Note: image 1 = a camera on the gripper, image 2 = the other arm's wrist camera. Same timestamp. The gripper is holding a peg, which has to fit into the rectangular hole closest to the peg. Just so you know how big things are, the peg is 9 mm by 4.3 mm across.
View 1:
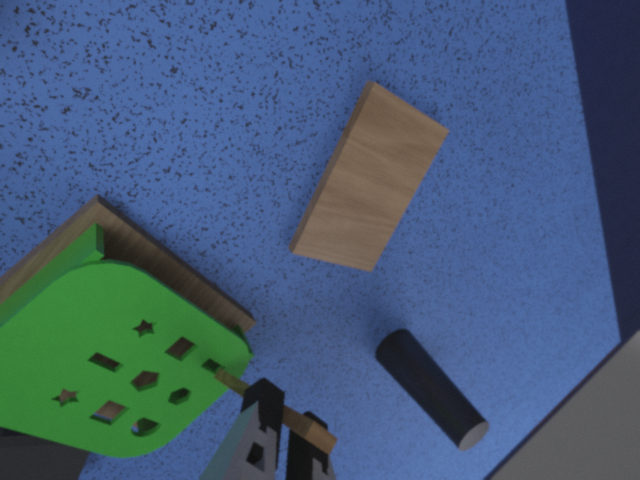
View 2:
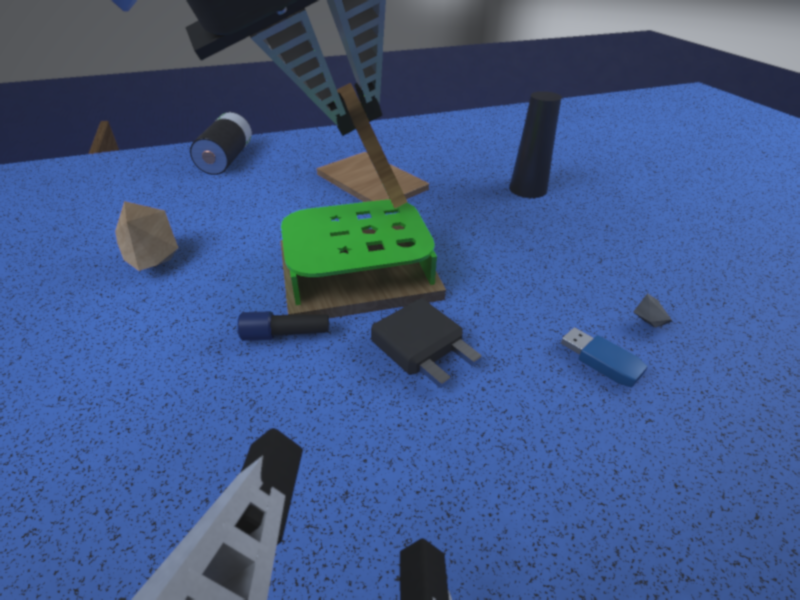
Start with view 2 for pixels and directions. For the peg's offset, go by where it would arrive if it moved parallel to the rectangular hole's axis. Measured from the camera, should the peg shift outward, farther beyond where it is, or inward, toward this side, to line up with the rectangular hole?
Inward

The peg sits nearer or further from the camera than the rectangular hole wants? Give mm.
Further, 1.6 mm.

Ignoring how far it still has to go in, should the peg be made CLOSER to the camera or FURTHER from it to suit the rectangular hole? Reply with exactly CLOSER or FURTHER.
CLOSER

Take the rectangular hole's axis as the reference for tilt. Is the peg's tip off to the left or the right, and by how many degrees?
The right, 26°

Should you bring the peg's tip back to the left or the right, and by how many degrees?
The left, 26°

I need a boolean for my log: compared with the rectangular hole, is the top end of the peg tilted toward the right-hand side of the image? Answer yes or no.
no

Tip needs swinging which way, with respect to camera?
Away from the camera.

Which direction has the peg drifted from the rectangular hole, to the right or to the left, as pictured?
It has drifted to the right.
